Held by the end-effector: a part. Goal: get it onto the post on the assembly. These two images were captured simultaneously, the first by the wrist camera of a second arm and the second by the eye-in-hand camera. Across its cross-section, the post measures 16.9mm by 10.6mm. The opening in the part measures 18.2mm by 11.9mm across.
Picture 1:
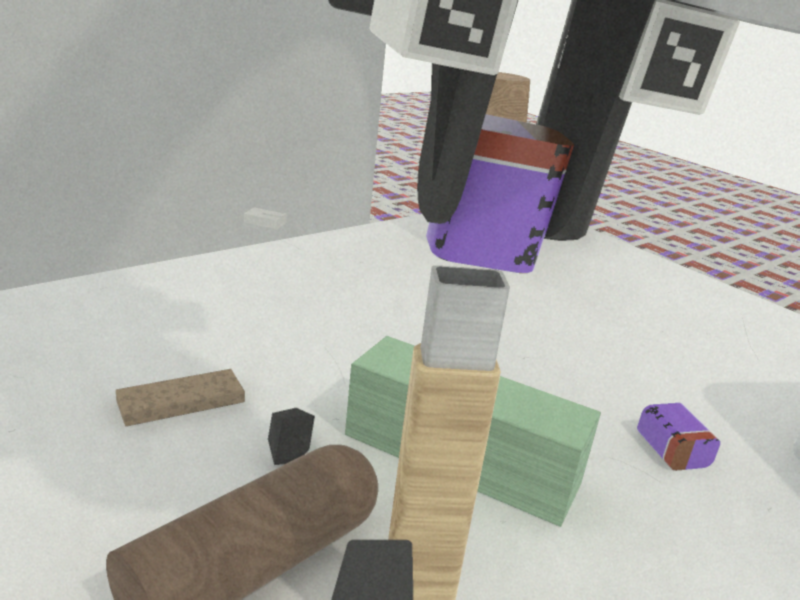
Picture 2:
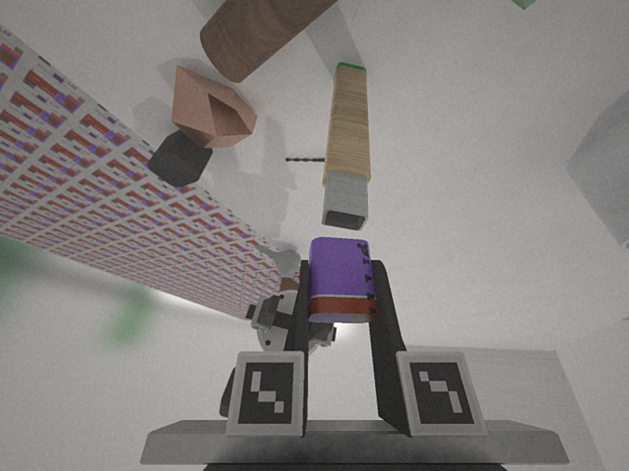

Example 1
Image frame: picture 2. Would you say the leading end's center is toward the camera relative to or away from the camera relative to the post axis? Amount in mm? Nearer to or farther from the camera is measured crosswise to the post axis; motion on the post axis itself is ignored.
Away, 6.5 mm
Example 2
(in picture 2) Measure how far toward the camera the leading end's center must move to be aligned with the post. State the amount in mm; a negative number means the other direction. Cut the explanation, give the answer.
+6.5
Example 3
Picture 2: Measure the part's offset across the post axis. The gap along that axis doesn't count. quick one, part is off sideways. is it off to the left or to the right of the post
to the left
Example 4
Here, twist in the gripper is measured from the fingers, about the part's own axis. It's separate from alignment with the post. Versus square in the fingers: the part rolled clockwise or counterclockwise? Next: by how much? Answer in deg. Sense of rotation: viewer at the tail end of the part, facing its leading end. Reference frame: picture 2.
Clockwise, 8°
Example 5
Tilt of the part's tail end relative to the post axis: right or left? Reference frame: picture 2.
Right
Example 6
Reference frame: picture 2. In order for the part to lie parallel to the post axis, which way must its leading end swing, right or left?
Right
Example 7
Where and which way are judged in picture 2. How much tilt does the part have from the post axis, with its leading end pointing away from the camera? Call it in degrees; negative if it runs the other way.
-1
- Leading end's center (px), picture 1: (478, 252)
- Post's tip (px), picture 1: (470, 276)
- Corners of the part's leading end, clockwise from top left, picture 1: (423, 230), (519, 246), (537, 276), (432, 259)
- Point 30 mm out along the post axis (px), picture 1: (491, 145)
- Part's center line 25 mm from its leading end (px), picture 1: (511, 137)
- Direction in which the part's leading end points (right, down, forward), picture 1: [-0.21, 0.88, 0.43]
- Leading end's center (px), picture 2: (337, 247)
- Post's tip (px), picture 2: (344, 220)
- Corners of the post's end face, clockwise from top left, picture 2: (325, 208), (369, 216), (360, 231), (320, 224)
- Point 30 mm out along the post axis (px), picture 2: (341, 295)
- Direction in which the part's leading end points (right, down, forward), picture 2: [0.00, -0.85, 0.52]
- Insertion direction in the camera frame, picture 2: [0.10, -0.84, 0.53]
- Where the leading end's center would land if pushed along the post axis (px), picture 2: (338, 229)
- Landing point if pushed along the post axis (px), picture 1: (472, 289)
